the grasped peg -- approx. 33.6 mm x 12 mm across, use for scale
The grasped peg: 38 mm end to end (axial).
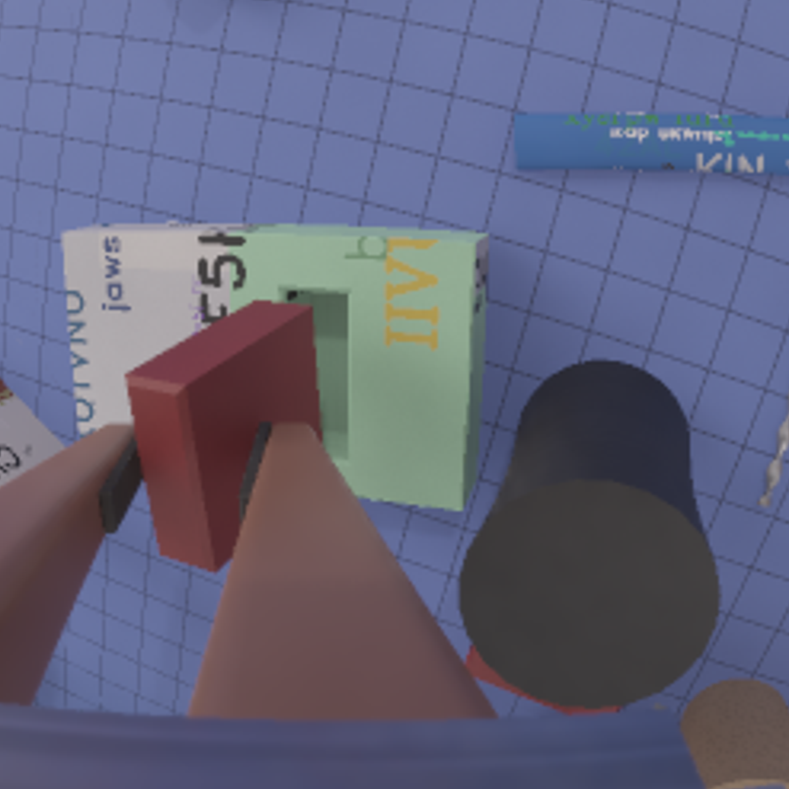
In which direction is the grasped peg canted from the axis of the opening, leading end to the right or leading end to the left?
Right

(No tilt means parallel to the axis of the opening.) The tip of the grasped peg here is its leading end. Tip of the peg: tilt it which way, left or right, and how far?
10.5° to the left

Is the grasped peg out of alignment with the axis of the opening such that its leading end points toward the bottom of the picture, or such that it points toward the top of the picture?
Up

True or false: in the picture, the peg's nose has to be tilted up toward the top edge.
False

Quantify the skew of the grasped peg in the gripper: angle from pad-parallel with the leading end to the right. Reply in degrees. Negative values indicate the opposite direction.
+27.4

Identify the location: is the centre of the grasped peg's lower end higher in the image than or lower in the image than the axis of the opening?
Higher

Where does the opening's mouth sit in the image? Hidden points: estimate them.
(315,377)

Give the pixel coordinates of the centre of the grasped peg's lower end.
(294,384)

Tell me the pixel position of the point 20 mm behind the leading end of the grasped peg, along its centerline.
(233,430)

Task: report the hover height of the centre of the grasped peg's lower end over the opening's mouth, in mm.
11.8

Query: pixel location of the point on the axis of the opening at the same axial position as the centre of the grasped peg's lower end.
(294,394)

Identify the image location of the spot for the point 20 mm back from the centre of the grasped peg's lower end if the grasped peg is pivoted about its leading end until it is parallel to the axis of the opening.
(250,418)

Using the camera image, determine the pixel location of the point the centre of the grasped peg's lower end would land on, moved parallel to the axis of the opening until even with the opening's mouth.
(315,368)

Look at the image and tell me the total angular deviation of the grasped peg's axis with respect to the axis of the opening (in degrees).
13.1
